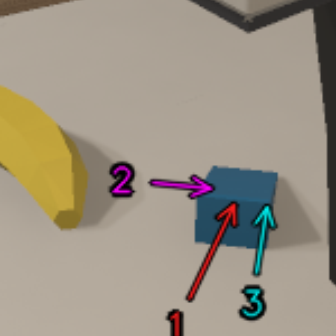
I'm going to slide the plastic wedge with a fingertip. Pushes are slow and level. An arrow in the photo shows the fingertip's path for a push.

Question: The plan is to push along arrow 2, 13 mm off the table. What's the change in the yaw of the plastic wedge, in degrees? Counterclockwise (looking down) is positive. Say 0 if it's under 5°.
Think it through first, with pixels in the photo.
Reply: The push goes from [152, 182] to [210, 188].
In the photo, it goes mostly right.
The center of mass is at [237, 202]. Projected to the push's height, it's at [237, 191].
The push's line passes through the center of mass.
Pushing right, through the center of mass, slides it with almost no turn.
Answer: 0
